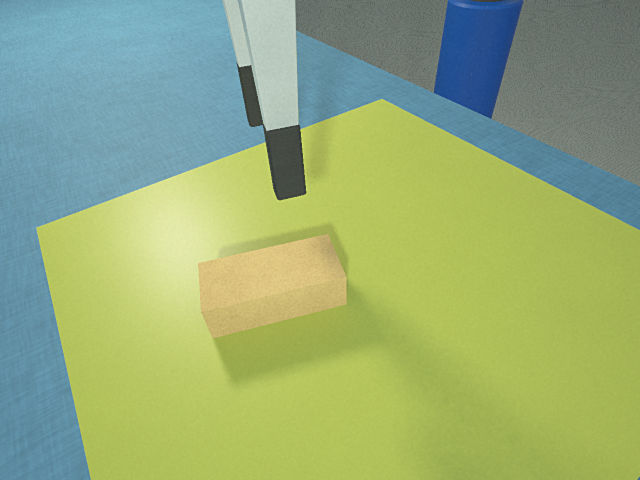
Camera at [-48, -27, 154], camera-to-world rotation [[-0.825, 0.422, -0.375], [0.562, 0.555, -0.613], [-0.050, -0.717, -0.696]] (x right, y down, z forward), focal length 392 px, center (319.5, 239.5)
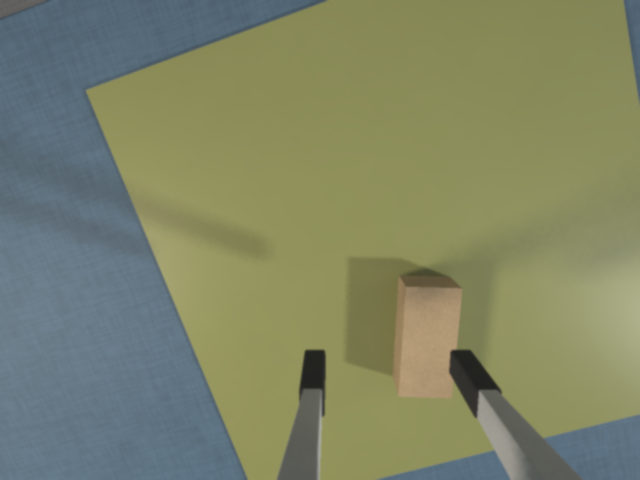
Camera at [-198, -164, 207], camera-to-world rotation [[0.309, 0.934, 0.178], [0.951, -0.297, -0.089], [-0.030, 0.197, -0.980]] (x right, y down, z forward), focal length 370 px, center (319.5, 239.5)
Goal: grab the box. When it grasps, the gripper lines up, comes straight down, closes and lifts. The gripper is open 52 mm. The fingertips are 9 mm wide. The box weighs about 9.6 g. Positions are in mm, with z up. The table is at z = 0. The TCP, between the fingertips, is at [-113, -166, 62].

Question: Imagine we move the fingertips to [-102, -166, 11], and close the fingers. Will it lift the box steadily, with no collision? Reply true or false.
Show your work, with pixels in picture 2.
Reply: Open fingertips: [333, 331] and [425, 331]
Their height above the table: 11 mm
Way in: a finger hits the box at [431, 348].
Answer: false

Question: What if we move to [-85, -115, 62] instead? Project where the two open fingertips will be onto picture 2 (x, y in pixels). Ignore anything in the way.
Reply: [460, 385] and [585, 386]

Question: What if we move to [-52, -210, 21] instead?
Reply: [287, 436] and [377, 437]
